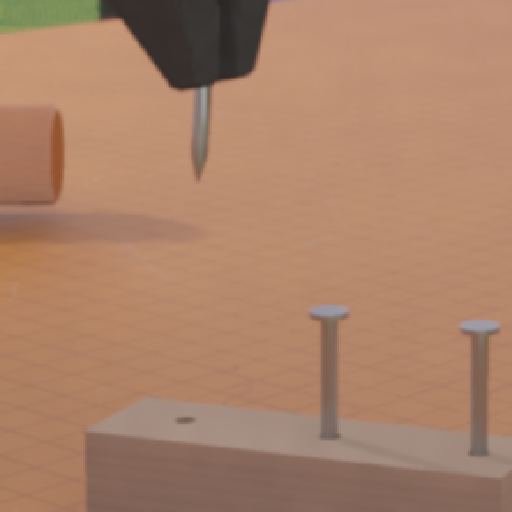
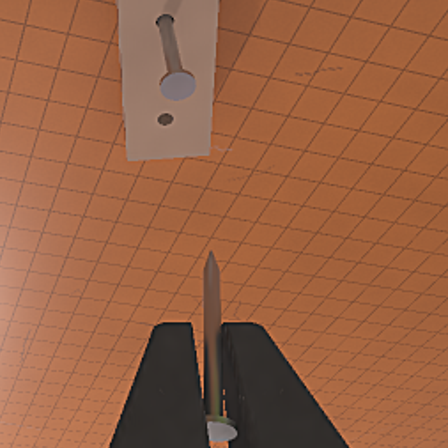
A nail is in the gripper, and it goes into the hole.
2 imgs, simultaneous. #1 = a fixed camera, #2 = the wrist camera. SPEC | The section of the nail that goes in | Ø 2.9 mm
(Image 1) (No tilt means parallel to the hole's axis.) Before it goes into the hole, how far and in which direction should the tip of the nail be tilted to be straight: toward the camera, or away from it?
7° away from the camera
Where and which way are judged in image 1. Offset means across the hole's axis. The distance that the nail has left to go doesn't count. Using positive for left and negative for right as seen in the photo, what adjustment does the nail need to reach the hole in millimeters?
+3 mm
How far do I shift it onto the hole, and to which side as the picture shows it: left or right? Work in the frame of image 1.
3 mm to the left
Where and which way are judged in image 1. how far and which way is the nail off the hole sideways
3 mm right
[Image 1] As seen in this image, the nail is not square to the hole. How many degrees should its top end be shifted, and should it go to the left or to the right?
4 degrees, to the left
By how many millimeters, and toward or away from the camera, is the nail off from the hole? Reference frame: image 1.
5 mm toward the camera.
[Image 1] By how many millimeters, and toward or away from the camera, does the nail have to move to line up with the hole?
5 mm away from the camera.
